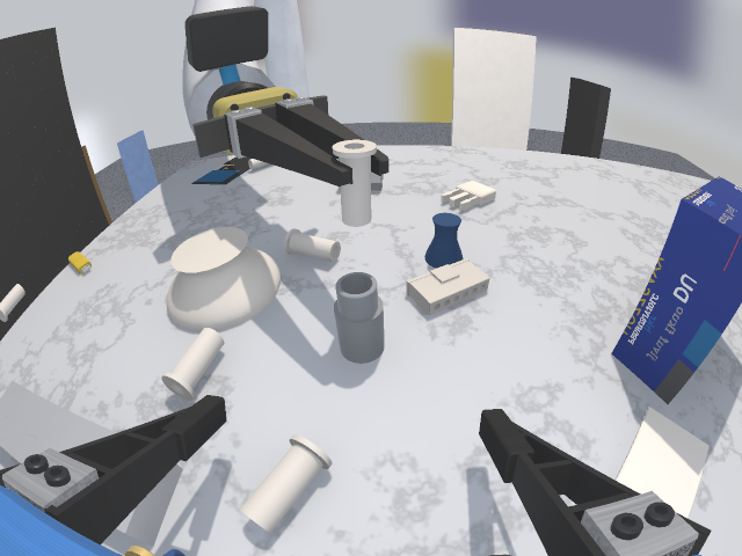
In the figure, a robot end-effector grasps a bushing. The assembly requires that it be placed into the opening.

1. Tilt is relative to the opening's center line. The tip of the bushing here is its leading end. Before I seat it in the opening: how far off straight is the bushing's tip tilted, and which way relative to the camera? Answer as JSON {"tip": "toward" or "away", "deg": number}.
{"tip": "away", "deg": 2}
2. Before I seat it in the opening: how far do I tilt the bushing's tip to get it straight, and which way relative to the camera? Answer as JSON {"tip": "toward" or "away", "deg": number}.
{"tip": "toward", "deg": 2}
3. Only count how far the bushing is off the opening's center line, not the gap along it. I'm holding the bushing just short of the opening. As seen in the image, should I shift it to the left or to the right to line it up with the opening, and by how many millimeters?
To the left, 2.3 mm
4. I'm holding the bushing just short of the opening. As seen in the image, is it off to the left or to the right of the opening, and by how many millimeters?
To the right, 2.3 mm
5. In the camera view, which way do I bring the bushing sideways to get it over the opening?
To the left
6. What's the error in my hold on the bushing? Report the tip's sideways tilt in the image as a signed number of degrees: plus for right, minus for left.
-2°
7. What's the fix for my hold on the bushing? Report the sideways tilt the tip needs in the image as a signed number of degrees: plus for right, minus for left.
2°
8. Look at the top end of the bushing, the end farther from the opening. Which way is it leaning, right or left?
Right
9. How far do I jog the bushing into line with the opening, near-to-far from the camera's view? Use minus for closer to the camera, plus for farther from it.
-24.0 mm
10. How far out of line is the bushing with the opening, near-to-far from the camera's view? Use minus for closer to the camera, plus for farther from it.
+24.0 mm
